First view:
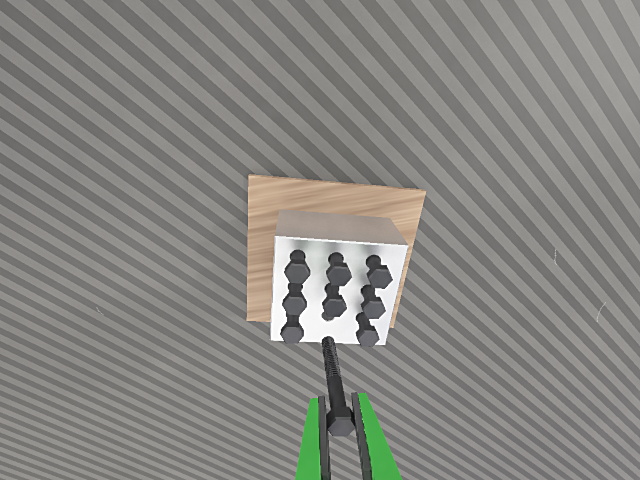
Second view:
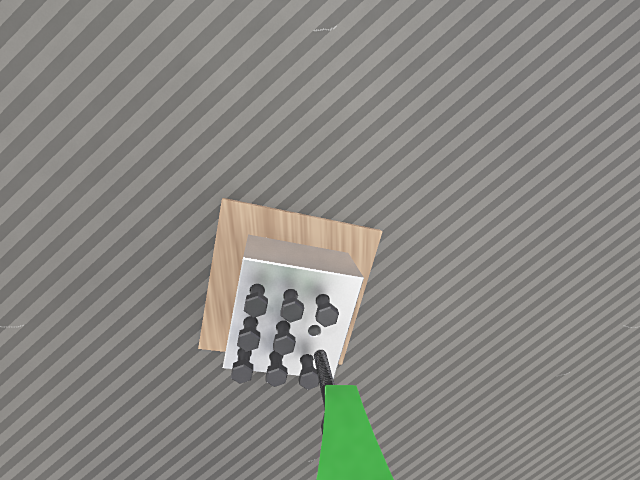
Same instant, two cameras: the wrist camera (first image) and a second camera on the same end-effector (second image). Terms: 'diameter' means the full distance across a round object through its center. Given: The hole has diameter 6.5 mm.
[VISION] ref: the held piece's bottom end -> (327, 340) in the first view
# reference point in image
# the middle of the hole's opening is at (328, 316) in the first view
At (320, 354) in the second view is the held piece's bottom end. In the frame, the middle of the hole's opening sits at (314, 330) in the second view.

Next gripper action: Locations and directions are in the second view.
Swing the held piece's rear end 2° to the far side, pivoting on its tip. Shift the held piece 1.5 mm to the near side. Then slide it straight in.
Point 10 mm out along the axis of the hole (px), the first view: (329, 329)
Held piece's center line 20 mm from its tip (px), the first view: (333, 375)
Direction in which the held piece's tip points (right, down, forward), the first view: [-0.09, -0.41, 0.91]
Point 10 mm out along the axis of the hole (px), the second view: (317, 343)
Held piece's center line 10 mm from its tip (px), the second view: (323, 368)
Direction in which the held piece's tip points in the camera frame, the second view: [-0.15, -0.27, 0.95]
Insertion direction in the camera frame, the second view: [-0.14, -0.31, 0.94]
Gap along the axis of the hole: 16.8 mm
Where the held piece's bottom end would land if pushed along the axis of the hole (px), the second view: (315, 333)
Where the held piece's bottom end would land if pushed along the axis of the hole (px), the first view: (325, 317)
